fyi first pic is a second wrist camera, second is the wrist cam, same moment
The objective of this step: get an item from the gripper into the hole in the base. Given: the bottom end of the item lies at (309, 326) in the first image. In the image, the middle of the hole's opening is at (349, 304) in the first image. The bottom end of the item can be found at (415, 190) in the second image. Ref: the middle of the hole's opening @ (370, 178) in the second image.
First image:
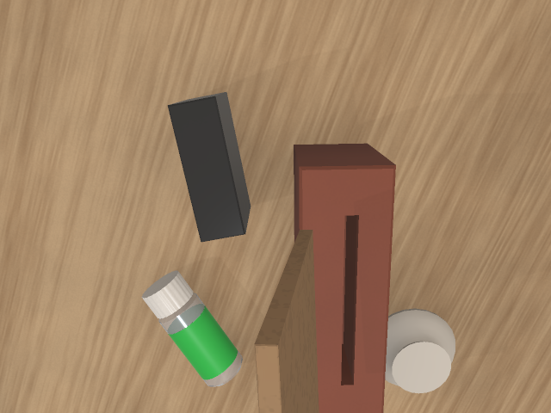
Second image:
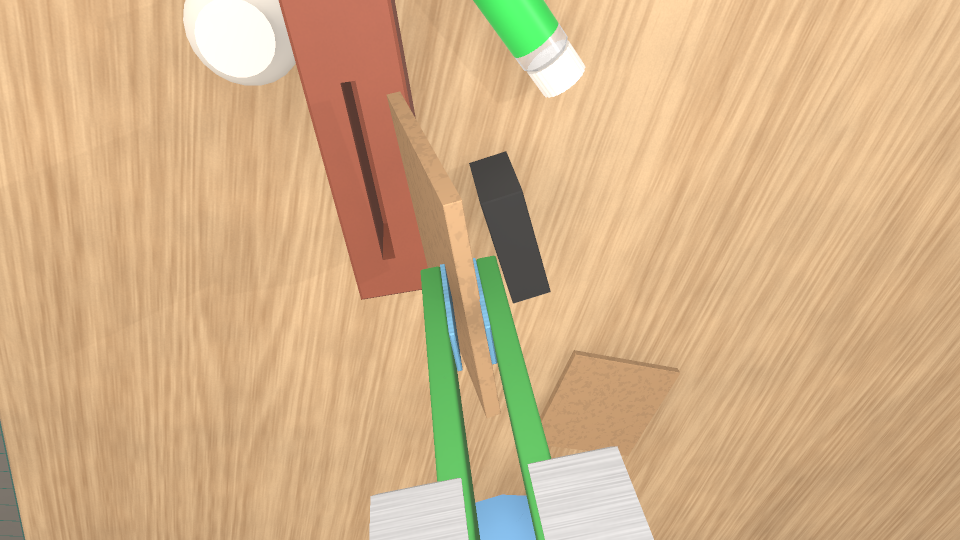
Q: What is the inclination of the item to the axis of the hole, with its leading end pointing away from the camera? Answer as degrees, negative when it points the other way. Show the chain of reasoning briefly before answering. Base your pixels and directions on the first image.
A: Leading end at (309, 326)
30 mm back along its center line: (300, 378)
If it were straight, that would be at (317, 383)
The difference has a component of 6.8 px nearer to the camera
At about 3.2 px/mm, that's 6.8 / 3.2 = 2.1 mm
Its rear end leans asin(2.1 / 30) = 4° that way, so its leading end points further from the camera
Answer: 4

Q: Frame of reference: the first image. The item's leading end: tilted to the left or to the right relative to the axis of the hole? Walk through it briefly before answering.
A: Leading end at (309, 326)
30 mm back along its center line: (300, 378)
If it were straight, that would be at (317, 383)
The difference has a component of 16.1 px to the left
At about 3.67 px/mm, that's 16.1 / 3.67 = 4.4 mm
Its rear end leans asin(4.4 / 30) = 8° that way, so its leading end points to the right
Answer: right

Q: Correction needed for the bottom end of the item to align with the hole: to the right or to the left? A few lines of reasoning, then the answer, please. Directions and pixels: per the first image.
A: Leading end at (309, 326), hole at (349, 304)
Gap along the axis ≈ 15.5 mm
Pushed straight in, it lands at (306, 305)
Its miss has a component of 41.6 px to the left
Scale that way ≈ 2.76 px/mm
Offset = 41.6 / 2.76 = 15.1 mm
Answer: right

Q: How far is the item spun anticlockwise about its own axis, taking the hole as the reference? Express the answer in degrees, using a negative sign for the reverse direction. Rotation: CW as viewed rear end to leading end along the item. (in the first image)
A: 2
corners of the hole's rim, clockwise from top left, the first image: (344, 215), (358, 215), (353, 385), (341, 385)
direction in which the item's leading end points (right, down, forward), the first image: [0.16, -0.23, 0.96]
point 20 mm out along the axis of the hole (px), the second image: (368, 204)
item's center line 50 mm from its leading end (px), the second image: (453, 274)
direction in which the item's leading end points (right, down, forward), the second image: [-0.28, -0.54, 0.79]
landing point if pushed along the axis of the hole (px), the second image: (414, 171)
